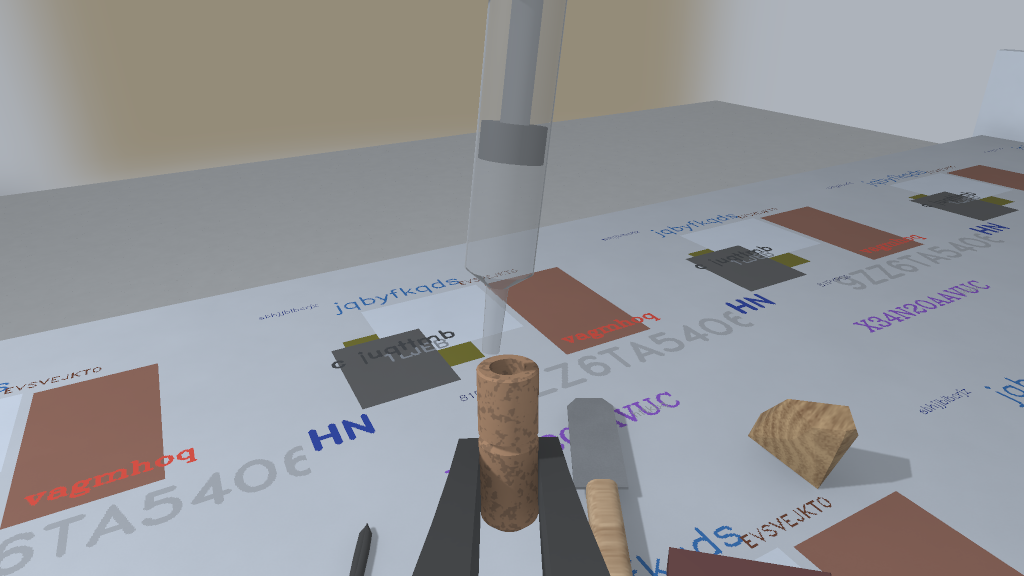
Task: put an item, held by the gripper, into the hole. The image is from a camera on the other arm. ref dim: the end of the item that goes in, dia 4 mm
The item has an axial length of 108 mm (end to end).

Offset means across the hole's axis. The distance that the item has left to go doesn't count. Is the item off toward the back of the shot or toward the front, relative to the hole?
Toward the front

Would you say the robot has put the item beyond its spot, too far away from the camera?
No

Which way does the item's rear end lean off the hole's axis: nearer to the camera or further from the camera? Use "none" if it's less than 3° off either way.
none

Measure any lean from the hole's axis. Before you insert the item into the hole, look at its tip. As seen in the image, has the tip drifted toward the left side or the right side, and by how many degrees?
The left side, 7 degrees
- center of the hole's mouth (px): x=507, y=366
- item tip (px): x=490, y=351
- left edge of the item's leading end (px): x=481, y=350
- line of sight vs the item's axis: 68°
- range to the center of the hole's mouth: 12.0 cm
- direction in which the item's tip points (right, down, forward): [-0.11, 0.95, 0.29]
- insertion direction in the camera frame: [0.01, 0.94, 0.33]
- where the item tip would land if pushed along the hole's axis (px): x=491, y=370
